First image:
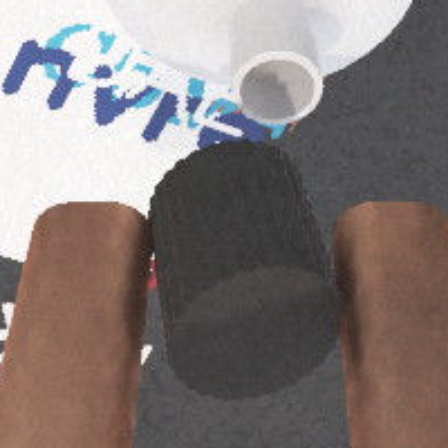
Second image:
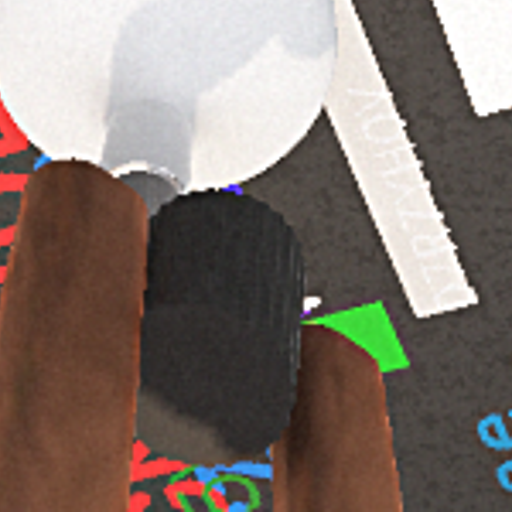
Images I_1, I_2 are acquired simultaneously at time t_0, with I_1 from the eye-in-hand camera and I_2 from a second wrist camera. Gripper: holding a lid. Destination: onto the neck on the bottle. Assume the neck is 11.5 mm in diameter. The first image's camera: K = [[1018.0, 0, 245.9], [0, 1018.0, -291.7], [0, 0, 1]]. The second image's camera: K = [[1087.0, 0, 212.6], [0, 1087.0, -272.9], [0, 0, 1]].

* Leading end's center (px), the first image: [226, 201]
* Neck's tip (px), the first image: [277, 89]
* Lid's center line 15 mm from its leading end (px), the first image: [253, 316]
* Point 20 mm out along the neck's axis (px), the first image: [291, 223]
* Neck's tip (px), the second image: [140, 202]
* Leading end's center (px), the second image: [222, 262]
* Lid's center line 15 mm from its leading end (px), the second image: [200, 369]
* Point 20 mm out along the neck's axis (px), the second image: [121, 347]
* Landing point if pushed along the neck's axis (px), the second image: [224, 197]
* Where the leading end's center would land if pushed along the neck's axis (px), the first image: [224, 139]

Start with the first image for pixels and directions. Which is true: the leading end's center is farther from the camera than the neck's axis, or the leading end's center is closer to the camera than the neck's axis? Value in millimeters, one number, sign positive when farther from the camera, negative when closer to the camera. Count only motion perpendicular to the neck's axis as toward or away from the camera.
7.2

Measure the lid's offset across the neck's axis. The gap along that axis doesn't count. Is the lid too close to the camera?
No.

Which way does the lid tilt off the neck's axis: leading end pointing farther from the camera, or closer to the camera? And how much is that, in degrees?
Closer, 1 deg

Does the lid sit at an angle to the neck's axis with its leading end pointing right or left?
Left

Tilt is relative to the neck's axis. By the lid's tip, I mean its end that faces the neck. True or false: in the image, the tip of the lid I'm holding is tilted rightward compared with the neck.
False
